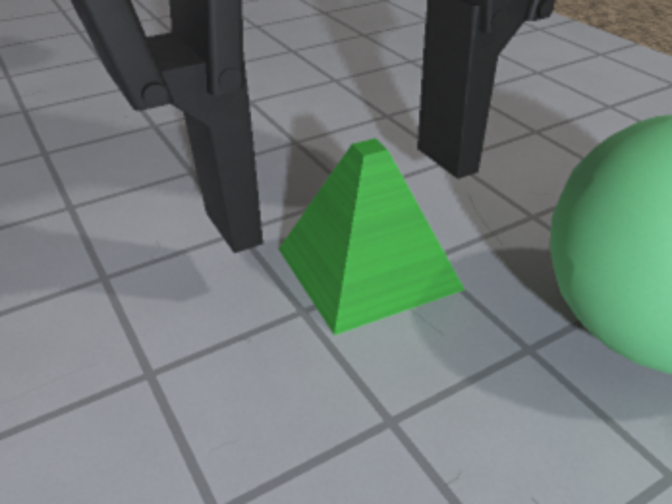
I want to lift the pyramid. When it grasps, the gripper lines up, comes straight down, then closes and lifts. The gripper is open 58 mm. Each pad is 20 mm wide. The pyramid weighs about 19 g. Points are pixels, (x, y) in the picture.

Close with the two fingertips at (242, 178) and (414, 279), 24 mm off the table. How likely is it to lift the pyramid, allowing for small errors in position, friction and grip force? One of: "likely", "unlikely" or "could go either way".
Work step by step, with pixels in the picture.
Way in: clear.
The fingers overlap it by 8 mm from their tips.
They meet a corner or a slope.
That's too steep for friction to hold.
Answer: unlikely
